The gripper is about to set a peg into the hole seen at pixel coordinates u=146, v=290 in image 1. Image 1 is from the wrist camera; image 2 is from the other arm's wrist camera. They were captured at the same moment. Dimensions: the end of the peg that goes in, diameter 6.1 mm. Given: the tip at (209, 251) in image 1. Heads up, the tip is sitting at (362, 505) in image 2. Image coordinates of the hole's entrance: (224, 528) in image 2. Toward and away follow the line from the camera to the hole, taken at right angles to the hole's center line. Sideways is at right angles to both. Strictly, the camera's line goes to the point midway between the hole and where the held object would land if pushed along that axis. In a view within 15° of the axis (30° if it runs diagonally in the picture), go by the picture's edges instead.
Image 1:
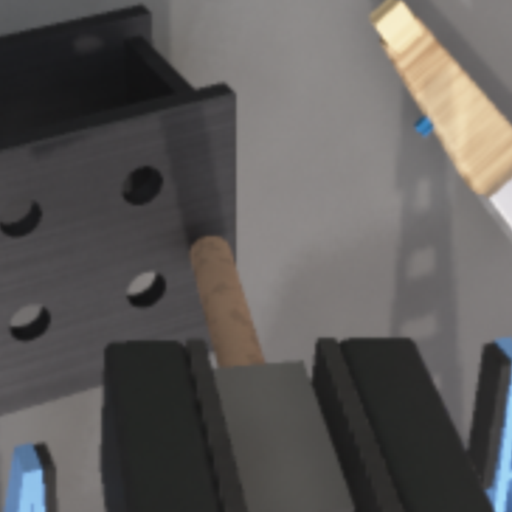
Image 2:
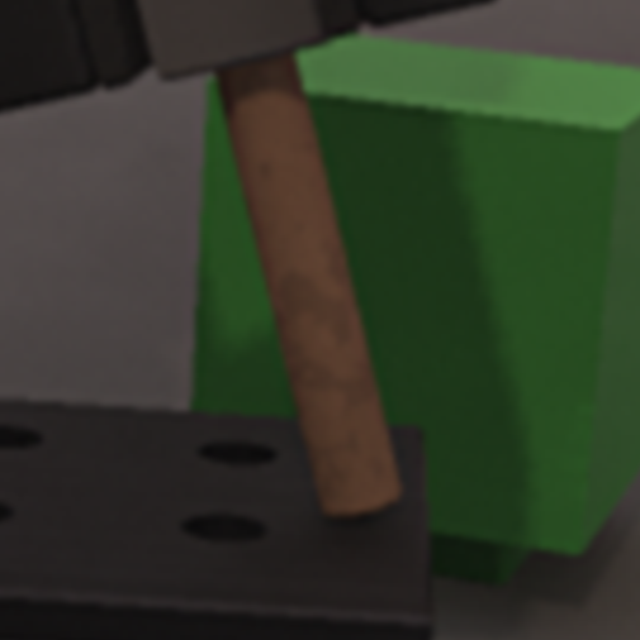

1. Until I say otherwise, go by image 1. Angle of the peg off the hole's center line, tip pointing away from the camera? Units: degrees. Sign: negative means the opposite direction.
11
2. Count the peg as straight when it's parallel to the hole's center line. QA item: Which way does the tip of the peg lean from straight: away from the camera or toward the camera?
The tip leans 11° away from the camera.
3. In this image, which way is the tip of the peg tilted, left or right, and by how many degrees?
Right, 14 degrees
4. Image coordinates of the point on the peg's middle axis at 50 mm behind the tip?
(277, 490)
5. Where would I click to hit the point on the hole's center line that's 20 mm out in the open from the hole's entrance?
(205, 371)
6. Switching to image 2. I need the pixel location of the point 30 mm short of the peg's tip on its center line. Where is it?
(266, 113)
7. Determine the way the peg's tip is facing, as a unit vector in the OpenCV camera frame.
[0.22, 0.94, 0.25]
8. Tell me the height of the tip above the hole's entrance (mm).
0.9 mm
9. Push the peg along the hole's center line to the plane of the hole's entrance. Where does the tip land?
(362, 517)
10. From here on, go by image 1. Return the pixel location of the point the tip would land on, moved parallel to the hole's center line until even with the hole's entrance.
(207, 248)
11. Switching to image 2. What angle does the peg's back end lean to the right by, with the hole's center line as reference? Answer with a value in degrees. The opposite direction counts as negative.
-17
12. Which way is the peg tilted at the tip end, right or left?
Right
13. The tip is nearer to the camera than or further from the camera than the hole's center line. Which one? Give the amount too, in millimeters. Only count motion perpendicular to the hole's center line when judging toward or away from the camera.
further, 4.5 mm
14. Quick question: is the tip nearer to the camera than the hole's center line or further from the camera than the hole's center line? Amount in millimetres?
further, 4.5 mm
